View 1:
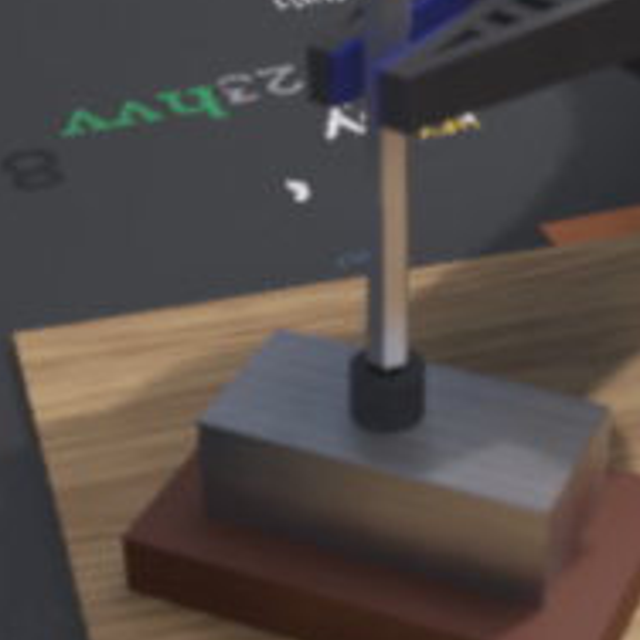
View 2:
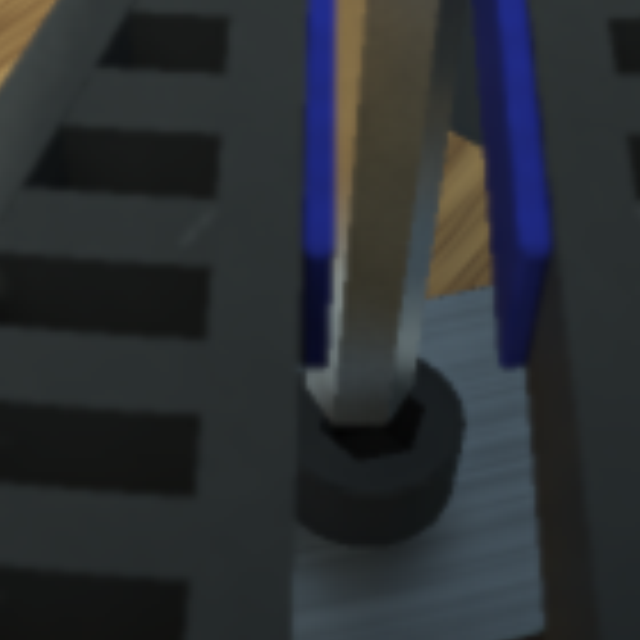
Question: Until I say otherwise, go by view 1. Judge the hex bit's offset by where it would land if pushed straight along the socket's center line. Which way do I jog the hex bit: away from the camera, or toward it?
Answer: away

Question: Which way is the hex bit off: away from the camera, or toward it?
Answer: toward

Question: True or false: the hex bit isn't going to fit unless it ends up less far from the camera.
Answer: False

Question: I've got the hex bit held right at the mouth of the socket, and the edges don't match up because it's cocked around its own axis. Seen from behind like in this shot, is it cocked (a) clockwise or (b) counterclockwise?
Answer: a
